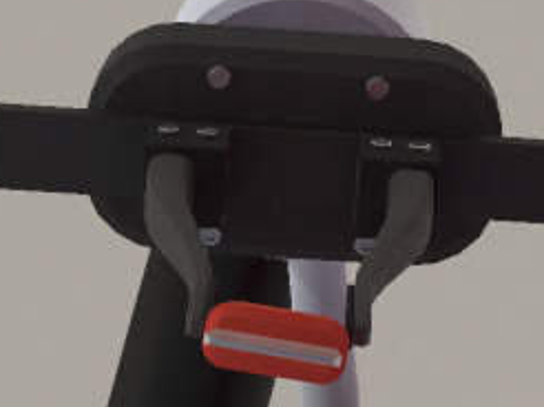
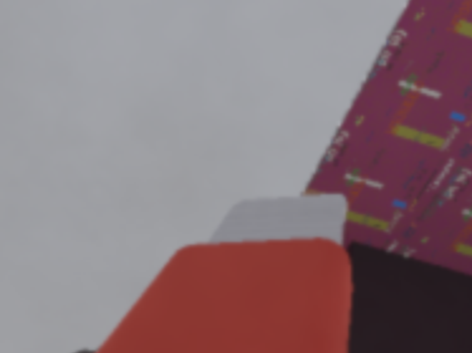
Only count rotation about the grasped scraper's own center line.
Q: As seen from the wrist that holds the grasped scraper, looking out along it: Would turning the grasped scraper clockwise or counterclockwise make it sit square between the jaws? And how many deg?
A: 6 degrees clockwise
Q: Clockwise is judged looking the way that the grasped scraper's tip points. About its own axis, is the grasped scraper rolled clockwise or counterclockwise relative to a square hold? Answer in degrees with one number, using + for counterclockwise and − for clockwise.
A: 6
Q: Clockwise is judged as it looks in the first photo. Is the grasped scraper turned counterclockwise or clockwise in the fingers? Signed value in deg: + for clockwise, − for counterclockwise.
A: 6
